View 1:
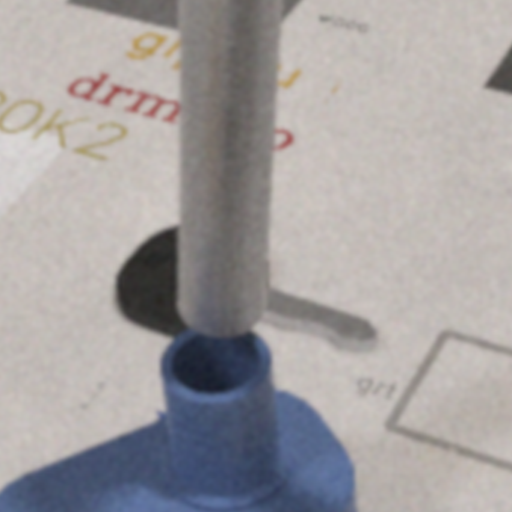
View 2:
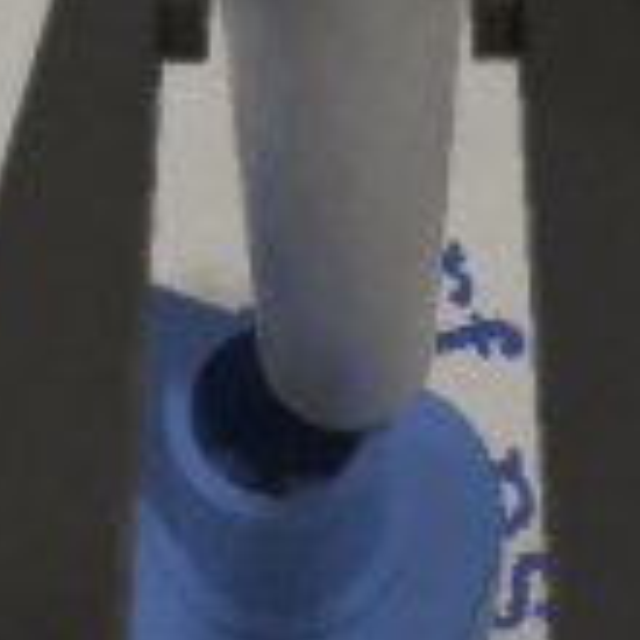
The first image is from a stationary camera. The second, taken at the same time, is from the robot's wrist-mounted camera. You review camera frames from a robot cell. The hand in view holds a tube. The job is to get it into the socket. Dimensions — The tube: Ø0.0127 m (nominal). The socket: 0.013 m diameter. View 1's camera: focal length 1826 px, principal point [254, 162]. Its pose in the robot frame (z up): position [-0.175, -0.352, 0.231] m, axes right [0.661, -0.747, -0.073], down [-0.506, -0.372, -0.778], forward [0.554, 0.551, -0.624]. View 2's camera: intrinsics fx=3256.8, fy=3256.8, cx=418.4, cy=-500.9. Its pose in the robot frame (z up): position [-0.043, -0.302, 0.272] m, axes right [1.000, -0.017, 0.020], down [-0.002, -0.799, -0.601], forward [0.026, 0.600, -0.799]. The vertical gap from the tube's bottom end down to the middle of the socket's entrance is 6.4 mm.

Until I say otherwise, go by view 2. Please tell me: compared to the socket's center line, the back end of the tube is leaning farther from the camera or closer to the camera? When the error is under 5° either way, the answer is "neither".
Closer
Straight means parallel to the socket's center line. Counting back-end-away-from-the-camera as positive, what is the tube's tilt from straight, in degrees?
-8 degrees
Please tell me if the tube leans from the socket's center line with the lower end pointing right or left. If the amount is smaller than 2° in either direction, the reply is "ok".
ok
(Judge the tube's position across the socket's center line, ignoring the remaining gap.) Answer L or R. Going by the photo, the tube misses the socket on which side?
R
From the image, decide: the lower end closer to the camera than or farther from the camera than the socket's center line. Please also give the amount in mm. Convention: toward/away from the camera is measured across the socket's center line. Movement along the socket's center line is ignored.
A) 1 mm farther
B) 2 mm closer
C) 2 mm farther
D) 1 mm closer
C
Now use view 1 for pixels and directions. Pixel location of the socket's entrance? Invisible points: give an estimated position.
[215, 361]
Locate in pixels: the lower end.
[222, 303]
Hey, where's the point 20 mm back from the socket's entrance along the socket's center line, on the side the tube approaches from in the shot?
[203, 259]
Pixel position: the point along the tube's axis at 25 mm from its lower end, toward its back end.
[225, 181]
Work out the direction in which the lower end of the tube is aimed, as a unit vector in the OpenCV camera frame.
[-0.03, 0.71, 0.70]
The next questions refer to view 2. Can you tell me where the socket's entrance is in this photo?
[278, 408]
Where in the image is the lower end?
[347, 339]
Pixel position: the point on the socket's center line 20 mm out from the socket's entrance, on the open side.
[274, 296]
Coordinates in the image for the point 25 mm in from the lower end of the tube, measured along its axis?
[345, 241]
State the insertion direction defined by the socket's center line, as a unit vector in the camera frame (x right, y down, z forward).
[-0.02, 0.60, 0.80]
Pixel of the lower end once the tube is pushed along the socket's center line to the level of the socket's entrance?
[347, 374]
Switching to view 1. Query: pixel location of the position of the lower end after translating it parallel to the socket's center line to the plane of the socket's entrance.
[225, 335]
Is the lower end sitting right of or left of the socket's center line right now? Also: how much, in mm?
2 mm right
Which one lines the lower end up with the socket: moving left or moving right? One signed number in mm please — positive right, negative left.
-2
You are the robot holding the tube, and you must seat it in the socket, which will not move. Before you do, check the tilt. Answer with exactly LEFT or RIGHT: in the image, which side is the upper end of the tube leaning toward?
RIGHT
